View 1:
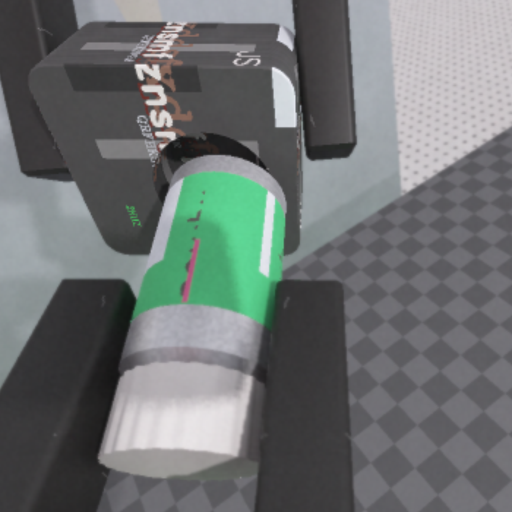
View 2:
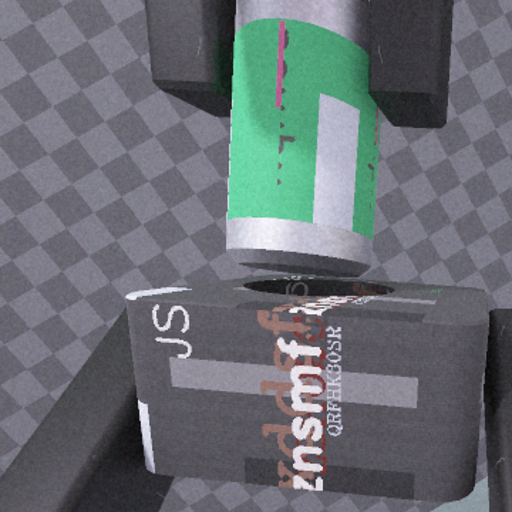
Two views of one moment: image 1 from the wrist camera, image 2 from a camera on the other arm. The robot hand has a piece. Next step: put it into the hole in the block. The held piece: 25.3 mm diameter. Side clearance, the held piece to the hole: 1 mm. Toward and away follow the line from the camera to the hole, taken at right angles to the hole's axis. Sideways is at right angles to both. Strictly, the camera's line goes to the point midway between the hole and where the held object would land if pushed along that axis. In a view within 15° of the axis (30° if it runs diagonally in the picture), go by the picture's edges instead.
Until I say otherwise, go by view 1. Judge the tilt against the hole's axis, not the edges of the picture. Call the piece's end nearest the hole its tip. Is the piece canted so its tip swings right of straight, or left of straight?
Left

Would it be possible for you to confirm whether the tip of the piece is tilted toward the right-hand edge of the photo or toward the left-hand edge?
It is tilted toward the left-hand edge.

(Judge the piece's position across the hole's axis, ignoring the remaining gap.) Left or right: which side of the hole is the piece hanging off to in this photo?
right

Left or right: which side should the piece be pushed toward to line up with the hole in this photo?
left

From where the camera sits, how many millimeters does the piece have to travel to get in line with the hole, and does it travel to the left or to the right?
3 mm, to the left

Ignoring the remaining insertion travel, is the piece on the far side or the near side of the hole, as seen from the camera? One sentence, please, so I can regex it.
It is on the near side.

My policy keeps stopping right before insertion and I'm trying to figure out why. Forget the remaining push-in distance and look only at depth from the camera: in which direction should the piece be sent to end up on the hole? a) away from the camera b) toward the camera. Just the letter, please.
a

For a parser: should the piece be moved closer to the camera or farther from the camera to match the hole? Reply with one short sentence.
It should be moved farther from the camera.

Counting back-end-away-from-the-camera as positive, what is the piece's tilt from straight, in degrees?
9 degrees
